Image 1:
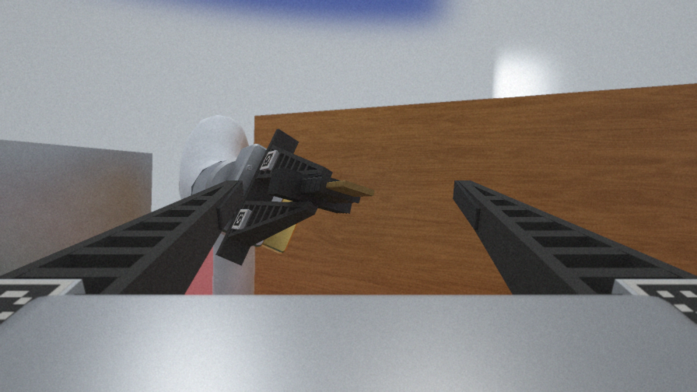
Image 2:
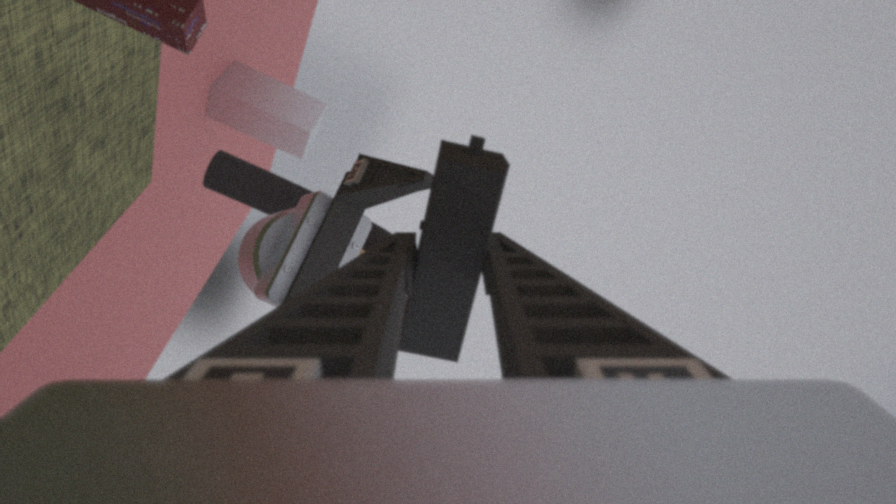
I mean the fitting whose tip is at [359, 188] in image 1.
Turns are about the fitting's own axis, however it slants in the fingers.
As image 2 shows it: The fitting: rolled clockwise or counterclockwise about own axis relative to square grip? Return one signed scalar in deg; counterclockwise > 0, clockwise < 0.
-13
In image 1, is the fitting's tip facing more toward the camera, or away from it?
toward
